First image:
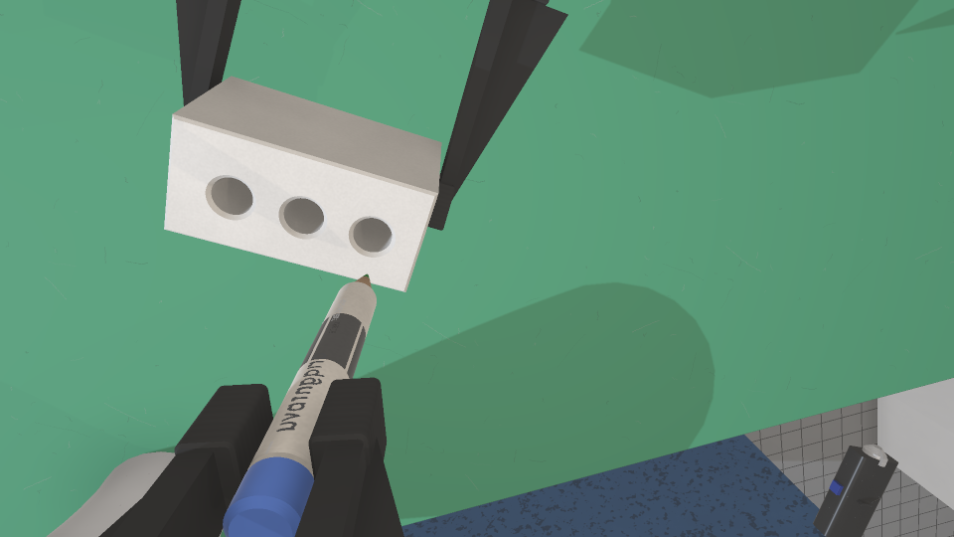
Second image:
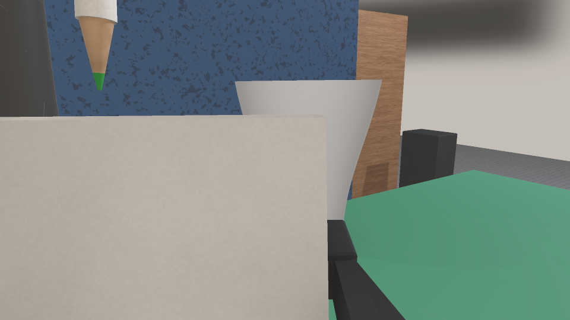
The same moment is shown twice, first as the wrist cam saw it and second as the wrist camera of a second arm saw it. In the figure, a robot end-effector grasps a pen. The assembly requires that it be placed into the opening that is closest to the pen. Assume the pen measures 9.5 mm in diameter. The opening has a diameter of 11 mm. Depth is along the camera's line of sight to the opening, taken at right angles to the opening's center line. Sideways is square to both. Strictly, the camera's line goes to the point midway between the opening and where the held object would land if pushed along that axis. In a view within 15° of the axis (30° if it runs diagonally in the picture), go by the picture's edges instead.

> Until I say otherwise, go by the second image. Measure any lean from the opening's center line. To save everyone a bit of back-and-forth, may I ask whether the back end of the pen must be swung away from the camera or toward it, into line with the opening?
Away
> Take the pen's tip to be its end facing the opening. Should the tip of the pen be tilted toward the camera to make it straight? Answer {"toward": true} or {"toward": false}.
{"toward": true}
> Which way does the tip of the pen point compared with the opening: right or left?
Right
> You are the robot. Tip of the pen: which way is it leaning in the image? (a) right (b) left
a
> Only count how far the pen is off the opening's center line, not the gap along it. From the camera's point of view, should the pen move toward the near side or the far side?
Toward the near side.
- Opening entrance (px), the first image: [372, 237]
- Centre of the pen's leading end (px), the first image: [366, 275]
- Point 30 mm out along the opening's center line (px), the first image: [356, 295]
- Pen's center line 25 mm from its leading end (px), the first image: [351, 312]
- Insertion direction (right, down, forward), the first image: [-0.03, -0.51, 0.86]
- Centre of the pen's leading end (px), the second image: [99, 90]
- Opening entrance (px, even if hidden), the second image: [92, 127]
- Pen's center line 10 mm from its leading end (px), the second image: [97, 51]
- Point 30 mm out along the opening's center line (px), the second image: [92, 8]
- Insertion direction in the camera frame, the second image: [0.01, 1.00, -0.03]
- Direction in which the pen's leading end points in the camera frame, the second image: [-0.05, 0.99, 0.16]
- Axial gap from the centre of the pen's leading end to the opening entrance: 10.8 mm
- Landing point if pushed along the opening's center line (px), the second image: [99, 130]
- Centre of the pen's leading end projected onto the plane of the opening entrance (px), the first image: [371, 256]
